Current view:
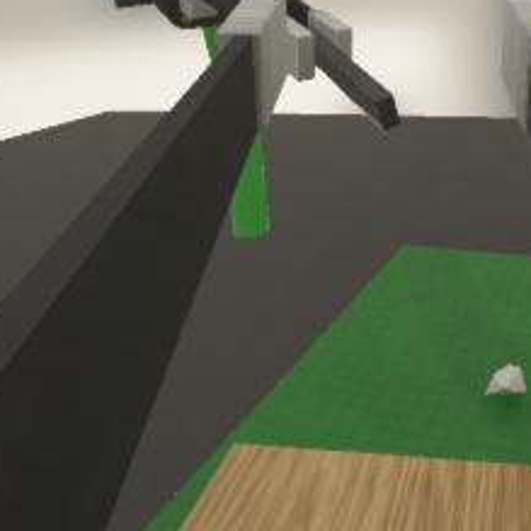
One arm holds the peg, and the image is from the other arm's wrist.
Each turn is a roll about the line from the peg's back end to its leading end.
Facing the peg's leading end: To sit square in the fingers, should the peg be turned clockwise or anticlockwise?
Clockwise
